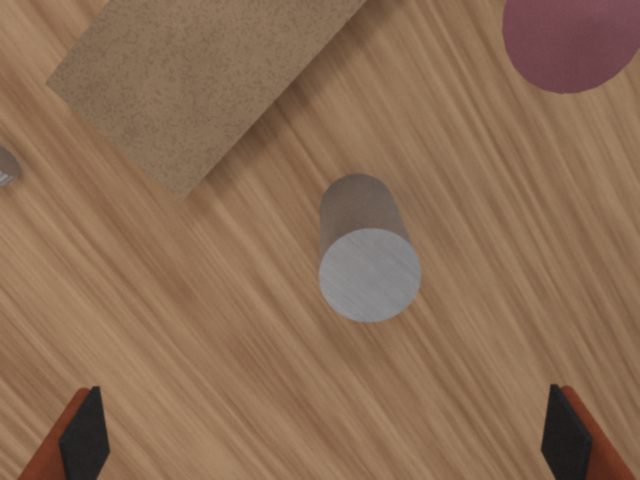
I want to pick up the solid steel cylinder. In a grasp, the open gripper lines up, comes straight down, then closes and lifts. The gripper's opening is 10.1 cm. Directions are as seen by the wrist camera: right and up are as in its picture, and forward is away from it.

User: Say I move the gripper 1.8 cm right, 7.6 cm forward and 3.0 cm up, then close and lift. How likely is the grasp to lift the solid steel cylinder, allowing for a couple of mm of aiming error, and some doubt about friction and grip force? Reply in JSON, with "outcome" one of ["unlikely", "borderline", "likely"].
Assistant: {"outcome": "borderline"}

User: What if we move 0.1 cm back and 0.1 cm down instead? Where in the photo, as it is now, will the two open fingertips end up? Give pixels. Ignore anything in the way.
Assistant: (104, 423) and (545, 421)

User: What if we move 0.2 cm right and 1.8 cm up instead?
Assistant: (114, 341) and (552, 339)
